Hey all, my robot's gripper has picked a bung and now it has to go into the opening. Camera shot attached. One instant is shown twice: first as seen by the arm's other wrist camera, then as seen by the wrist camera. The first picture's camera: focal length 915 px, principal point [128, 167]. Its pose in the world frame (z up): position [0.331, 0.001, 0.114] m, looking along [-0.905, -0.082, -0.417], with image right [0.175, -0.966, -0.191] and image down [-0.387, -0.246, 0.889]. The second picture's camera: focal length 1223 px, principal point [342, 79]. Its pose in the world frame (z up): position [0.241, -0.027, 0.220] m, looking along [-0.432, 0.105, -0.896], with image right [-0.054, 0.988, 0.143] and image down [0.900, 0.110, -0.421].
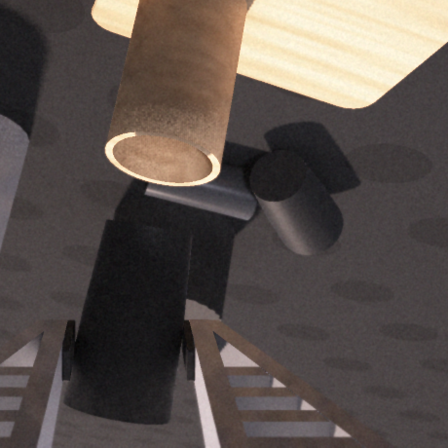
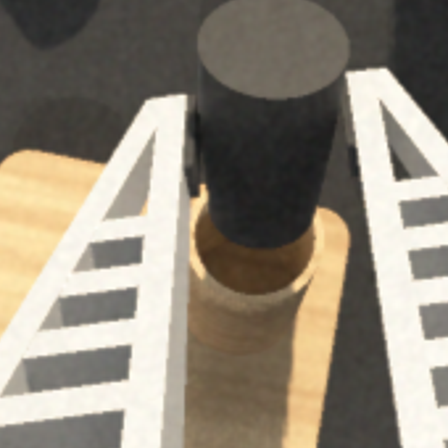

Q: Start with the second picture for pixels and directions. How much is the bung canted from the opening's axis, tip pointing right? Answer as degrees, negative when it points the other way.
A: 6
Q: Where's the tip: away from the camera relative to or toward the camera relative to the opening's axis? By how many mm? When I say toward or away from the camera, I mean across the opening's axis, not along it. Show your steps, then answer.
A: The second picture: tip at [262, 205], opening at [255, 235]
The first picture: tip at [149, 227], opening at [162, 160]
Let g be the gap along the axis, d the offset away from the second picture's camera, and s the offset to the right in the second picture
s ≈ -0.1 mm
In the second picture it looks 4.3 mm out along the axis: 0.31 g + 0.95 d = 4.3
In the first picture it looks 11.8 mm out along the axis: 0.9 g + 0.41 d - 0.12 s = 11.8
Solving: g = 13.0 mm, d = 0.3 mm
Answer: 0.3 mm away
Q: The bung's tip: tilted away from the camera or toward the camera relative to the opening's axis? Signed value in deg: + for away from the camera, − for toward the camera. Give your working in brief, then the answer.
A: If it were straight, the bung would be seen about 20° from end-on
It's seen about 39° from end-on
Its tail end leans 39 - 20 = 19° away from the camera, so its tip points toward the camera
Answer: -19
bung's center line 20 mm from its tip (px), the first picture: [128, 342]
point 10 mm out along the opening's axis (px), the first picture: [152, 211]
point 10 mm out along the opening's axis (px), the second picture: [260, 214]
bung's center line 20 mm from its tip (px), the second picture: [269, 108]
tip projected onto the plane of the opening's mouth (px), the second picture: [255, 234]
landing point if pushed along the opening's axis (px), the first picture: [162, 160]
